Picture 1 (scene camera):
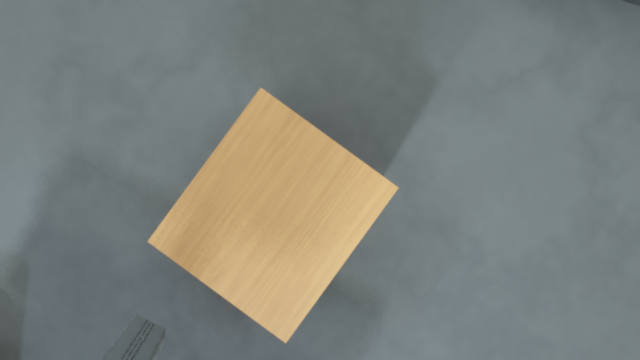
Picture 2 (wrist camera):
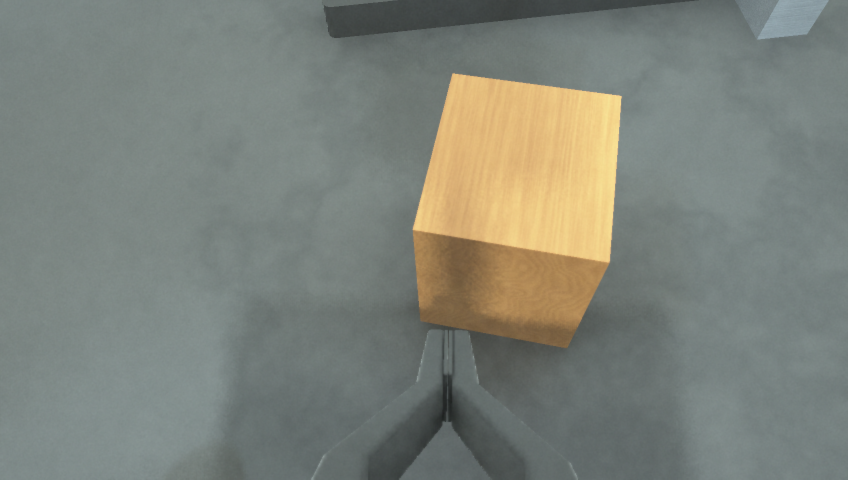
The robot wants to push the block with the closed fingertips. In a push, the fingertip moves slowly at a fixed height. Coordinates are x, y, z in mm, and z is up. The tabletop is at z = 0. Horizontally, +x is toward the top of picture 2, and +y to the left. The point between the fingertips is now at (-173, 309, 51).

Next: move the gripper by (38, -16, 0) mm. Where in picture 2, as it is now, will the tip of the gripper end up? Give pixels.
(497, 233)

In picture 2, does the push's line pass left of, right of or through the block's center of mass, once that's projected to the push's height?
Through it

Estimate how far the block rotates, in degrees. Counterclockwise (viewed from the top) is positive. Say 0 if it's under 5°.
0

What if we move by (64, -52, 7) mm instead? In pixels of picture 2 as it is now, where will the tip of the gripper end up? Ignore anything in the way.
(606, 151)

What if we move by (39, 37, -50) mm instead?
(348, 299)

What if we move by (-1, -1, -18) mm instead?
(452, 375)

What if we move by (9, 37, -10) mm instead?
(323, 335)

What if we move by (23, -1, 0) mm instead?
(451, 277)

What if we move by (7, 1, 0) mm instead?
(444, 329)

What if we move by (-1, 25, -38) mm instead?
(372, 394)

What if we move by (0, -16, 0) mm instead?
(507, 351)
